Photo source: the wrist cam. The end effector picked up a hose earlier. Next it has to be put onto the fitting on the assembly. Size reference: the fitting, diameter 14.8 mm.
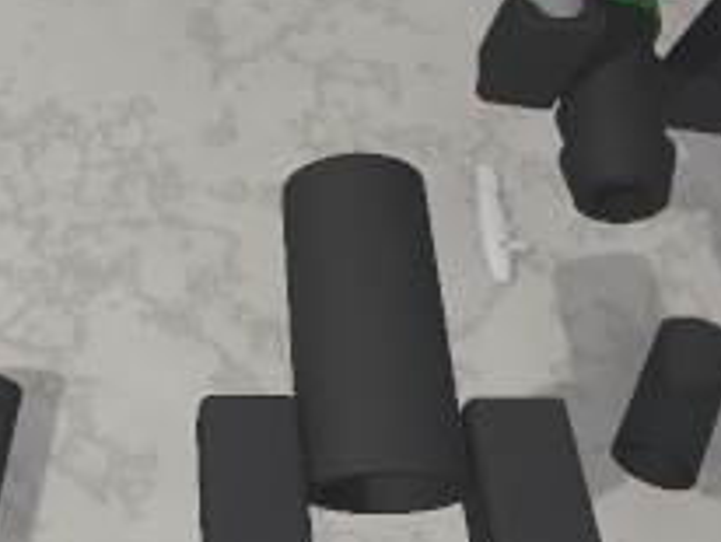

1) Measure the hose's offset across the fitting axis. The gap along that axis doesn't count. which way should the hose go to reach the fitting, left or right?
right
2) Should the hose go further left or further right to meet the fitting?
right
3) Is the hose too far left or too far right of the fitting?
left
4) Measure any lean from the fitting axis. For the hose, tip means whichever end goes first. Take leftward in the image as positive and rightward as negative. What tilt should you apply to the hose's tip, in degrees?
-7.5°
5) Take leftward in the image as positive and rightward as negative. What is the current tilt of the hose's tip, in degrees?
7.5°
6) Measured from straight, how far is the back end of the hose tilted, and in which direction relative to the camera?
4.5°, away from the camera
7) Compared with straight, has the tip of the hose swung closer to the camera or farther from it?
closer
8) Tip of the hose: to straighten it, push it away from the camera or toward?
Away
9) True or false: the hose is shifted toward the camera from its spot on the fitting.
True
